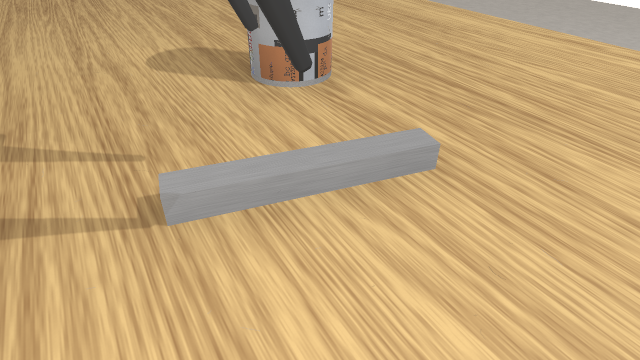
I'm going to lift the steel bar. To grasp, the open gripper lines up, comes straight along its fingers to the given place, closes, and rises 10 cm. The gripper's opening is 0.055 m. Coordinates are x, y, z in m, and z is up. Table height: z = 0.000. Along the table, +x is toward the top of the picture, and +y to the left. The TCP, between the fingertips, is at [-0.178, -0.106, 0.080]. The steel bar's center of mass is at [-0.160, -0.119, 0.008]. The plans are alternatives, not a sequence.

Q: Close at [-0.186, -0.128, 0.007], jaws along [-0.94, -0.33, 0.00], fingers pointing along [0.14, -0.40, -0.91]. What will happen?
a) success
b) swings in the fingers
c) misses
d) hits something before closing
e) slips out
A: d

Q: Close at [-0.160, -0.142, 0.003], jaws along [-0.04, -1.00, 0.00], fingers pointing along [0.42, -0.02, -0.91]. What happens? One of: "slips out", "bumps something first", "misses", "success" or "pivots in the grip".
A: bumps something first

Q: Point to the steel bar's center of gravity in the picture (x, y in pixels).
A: [309, 171]

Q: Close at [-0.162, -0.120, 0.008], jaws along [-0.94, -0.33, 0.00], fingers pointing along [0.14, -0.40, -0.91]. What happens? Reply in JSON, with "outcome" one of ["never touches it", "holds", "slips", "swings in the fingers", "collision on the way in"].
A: {"outcome": "holds"}

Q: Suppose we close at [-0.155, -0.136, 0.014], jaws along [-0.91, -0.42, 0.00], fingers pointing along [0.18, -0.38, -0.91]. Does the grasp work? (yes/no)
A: yes

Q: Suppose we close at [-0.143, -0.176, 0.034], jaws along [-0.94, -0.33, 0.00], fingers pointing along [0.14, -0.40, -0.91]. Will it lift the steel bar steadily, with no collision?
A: No.

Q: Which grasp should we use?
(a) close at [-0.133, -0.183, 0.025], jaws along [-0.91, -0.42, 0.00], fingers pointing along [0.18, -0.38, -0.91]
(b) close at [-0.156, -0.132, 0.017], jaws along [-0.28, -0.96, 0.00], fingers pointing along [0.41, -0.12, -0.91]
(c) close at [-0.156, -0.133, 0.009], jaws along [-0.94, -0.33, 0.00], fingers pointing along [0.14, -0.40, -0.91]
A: (c)

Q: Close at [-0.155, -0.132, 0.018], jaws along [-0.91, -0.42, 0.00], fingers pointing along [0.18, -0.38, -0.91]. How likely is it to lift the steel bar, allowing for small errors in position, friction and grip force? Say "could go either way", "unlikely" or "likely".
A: could go either way
